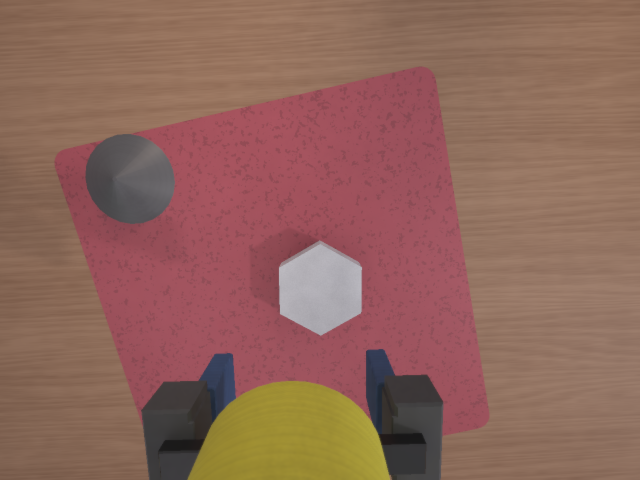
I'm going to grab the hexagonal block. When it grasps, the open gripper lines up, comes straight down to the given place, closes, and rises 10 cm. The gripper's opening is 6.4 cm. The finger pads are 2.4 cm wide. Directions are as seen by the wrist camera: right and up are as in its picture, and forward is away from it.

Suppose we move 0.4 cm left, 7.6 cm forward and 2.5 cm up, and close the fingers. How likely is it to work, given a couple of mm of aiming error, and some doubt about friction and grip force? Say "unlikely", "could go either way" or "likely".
unlikely

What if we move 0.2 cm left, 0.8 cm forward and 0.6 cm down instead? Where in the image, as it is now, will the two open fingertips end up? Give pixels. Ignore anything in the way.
(234, 384) and (360, 380)

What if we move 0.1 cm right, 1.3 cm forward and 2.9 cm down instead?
(242, 424) and (363, 420)

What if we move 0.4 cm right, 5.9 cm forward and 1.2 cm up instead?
(262, 324) and (359, 321)

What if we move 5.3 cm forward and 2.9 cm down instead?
(255, 388) and (354, 386)

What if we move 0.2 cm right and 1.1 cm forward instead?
(243, 369) and (366, 366)

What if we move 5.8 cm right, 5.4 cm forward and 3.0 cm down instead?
(345, 390) and (444, 387)

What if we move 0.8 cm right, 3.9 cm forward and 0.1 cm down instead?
(265, 352) and (370, 349)

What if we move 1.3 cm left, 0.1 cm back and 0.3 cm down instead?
(207, 384) and (339, 380)
